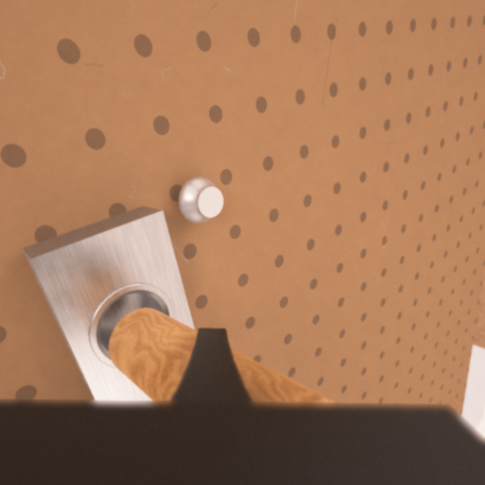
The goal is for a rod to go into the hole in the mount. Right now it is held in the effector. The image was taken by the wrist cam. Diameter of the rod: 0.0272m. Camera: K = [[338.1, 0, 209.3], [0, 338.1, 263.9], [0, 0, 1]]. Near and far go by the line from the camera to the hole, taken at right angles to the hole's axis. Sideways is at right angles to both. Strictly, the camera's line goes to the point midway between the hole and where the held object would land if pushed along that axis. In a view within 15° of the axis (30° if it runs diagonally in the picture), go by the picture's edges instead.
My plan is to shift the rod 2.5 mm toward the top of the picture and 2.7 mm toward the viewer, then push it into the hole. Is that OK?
Not yet. Tilt the rod's back end 6° toward the bottom of the picture, pivoting on its tip. Then make that move, and push it straight in.
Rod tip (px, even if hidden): (138,339)
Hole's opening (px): (135,327)
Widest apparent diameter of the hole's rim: 71 px
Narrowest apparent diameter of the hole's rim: 57 px
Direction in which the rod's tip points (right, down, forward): [-0.64, -0.17, 0.75]
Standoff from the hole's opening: 3.7 mm
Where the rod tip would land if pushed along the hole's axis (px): (134,335)
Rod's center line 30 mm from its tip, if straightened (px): (174,374)
